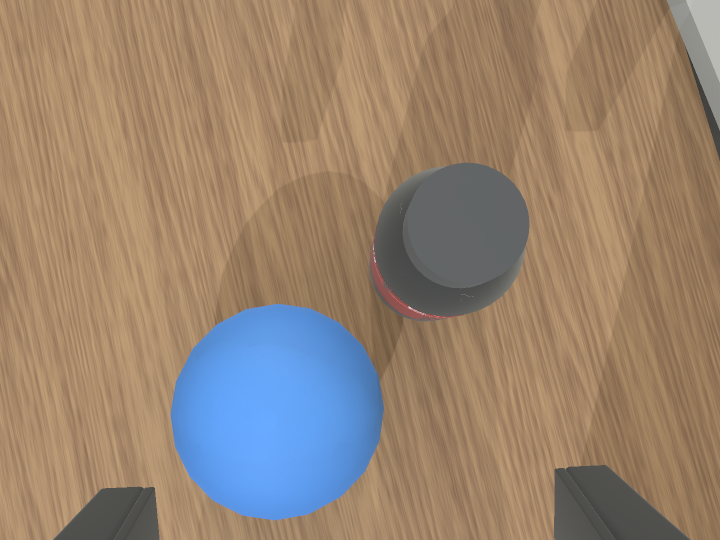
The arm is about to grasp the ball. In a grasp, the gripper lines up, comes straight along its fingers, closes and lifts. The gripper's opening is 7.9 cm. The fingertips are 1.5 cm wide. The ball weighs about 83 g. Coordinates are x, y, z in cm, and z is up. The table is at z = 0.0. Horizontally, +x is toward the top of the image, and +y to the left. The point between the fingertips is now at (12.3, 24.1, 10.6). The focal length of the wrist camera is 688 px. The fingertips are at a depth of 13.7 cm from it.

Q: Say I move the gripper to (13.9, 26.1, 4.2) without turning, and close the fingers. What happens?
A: It's held firmly, and lifts cleanly.

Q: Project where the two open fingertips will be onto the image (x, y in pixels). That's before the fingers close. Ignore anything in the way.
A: (153, 407) and (421, 395)
